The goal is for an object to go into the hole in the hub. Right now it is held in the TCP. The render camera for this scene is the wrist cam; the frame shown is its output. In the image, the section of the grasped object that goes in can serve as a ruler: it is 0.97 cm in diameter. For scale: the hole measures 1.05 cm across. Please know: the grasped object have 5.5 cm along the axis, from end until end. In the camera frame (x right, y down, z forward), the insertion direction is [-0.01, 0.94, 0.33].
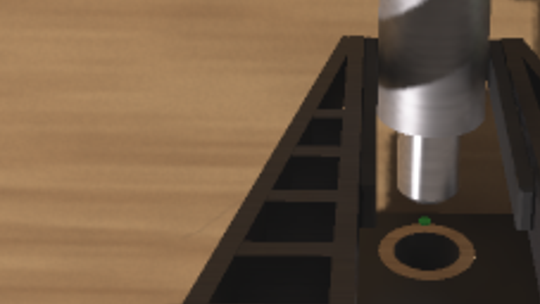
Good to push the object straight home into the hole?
Yes. It's lined up and straight, so slide it straight in.

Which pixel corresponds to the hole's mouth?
(426, 251)

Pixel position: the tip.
(427, 192)

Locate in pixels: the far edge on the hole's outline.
(427, 232)

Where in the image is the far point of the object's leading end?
(428, 181)

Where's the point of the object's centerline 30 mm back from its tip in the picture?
(434, 13)

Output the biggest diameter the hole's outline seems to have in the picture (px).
67 px

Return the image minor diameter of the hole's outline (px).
38 px

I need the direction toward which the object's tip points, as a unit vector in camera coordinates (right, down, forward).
[-0.02, 0.94, 0.33]

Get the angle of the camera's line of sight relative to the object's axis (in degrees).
59°

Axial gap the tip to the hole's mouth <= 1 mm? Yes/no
no

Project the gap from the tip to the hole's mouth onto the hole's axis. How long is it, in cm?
1.1 cm

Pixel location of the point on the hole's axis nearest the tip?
(428, 193)

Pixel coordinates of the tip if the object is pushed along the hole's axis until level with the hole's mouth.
(425, 250)

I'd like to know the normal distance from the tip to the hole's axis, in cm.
0.0 cm
